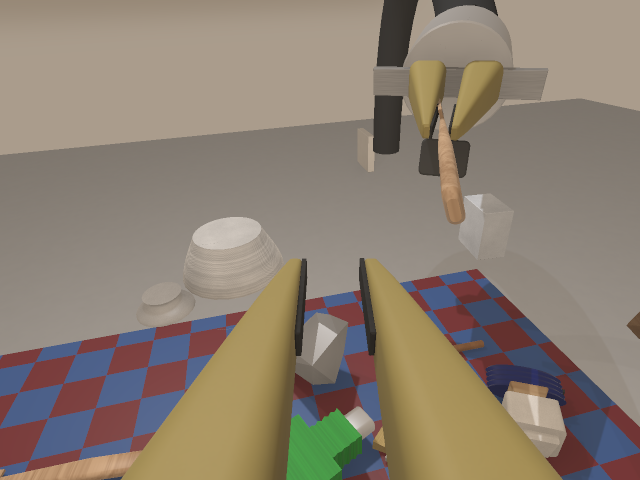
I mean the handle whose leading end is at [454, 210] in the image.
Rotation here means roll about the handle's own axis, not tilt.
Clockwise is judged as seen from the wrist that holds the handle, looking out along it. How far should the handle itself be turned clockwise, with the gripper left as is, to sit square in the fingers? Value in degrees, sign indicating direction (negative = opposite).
-18
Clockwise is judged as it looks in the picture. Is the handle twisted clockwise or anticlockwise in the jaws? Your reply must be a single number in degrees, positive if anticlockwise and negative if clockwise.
18
